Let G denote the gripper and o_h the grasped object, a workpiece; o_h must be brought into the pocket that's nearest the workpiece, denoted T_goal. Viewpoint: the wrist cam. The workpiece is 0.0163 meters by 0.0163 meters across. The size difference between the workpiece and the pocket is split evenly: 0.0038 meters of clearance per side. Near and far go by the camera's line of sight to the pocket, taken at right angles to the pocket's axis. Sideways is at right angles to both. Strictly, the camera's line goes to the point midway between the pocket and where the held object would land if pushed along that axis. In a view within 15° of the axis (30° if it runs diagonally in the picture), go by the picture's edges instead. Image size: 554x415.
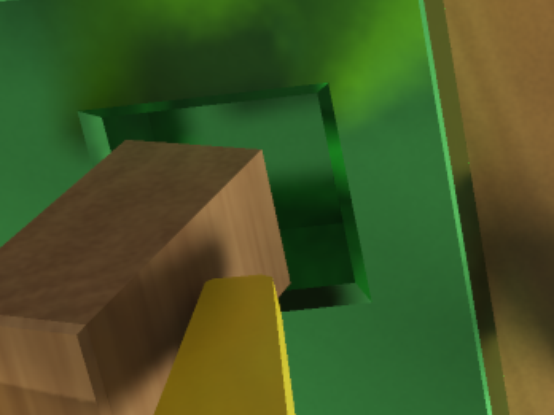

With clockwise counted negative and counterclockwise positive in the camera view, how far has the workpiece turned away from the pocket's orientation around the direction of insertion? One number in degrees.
-2°
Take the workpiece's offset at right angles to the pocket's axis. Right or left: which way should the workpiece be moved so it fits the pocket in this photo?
right
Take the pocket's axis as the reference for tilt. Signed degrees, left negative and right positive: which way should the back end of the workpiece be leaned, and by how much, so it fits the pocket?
+15°
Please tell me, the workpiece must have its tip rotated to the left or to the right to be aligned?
To the left.
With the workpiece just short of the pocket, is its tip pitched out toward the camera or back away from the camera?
Out toward the camera
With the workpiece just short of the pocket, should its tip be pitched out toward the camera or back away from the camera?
Back away from the camera
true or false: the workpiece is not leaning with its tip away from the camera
true
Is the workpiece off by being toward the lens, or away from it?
Toward the lens, 2.9 mm.
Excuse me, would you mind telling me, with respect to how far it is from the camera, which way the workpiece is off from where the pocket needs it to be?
Too near the camera
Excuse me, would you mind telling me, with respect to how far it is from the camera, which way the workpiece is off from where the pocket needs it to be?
Too near the camera
